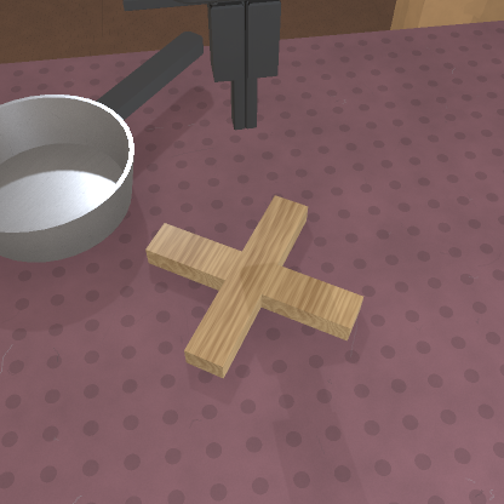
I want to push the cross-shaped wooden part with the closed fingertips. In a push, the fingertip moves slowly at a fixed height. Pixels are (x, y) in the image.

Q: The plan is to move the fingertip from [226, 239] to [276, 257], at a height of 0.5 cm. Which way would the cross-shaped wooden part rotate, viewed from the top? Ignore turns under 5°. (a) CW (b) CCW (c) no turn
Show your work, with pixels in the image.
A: In the image, it goes mostly right.
The center of mass is at [251, 279].
The push's line passes above the center of mass.
Pushing right, above the center of mass, turns it clockwise.
Answer: a
